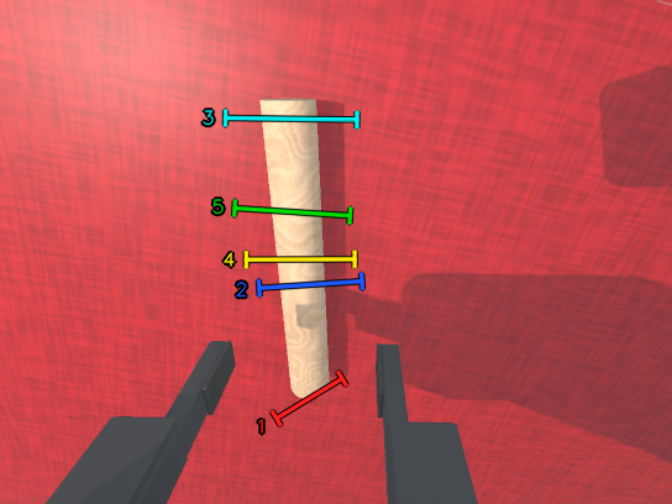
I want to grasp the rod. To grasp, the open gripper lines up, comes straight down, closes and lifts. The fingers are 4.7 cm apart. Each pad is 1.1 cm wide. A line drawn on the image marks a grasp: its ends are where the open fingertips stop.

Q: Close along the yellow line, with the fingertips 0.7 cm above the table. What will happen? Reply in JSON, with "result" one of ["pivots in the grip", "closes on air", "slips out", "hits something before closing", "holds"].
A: {"result": "holds"}
